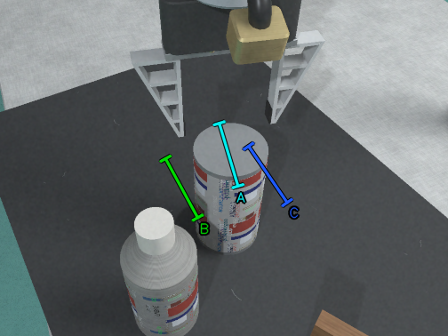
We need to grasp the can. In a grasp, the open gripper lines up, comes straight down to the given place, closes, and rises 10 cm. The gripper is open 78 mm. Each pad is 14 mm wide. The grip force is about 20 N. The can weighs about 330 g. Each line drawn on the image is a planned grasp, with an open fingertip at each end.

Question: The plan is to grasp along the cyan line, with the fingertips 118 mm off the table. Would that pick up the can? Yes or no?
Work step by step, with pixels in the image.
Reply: Open fingertips: (219, 123) and (238, 186)
Way in: clear.
The fingers overlap it by 4 mm from their tips.
Width at the pads: 65 mm
Once gripped, the pads press on it head-on.
Weight: about 330 g
Center of mass: (228, 192), 3 mm horizontally from the middle of where it's gripped
The pads can hold that.
Answer: Yes
